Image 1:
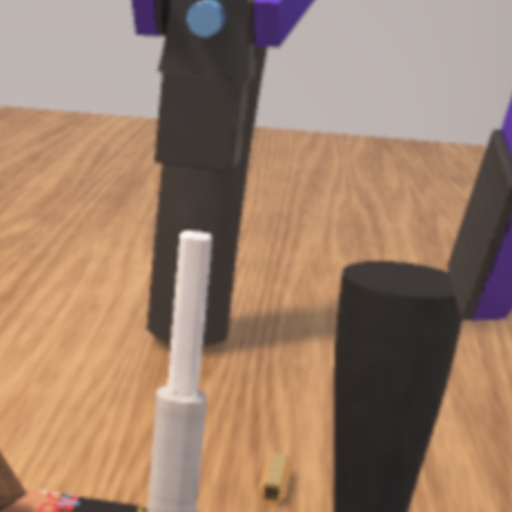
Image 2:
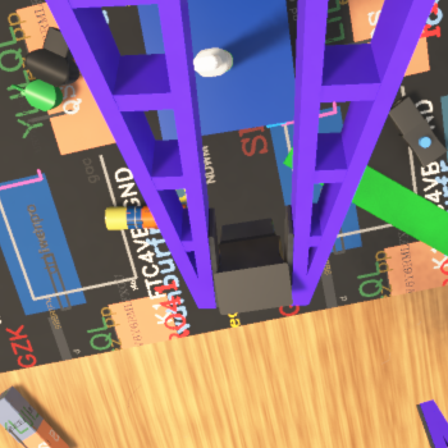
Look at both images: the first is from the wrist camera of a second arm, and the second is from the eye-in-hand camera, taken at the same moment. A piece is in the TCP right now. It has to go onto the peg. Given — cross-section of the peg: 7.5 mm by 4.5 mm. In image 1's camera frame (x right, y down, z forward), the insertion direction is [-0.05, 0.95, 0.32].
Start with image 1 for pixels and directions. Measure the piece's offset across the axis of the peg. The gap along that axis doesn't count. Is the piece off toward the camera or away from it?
toward

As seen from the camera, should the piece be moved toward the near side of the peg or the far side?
far

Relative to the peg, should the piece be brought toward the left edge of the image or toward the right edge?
It should be brought toward the right edge.

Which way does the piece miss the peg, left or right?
left

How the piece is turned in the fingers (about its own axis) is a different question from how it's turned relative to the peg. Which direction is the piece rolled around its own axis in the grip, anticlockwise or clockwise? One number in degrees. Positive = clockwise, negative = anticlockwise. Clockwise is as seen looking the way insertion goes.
-6.4

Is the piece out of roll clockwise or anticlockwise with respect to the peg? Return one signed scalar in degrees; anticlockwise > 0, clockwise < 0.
0.1
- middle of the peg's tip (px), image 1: [196, 234]
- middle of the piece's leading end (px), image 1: [196, 162]
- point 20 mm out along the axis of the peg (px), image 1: [203, 150]
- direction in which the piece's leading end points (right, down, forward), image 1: [-0.06, 0.94, 0.33]
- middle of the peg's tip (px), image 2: [205, 63]
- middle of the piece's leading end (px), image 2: [249, 241]
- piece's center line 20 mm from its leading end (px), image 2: [251, 262]
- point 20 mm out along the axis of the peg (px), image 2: [200, 63]
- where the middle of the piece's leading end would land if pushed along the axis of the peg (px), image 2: [248, 218]
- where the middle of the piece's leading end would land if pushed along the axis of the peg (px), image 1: [185, 298]

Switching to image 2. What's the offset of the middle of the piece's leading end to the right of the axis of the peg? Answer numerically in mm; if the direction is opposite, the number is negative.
13.7

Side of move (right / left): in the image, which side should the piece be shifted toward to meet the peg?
Left
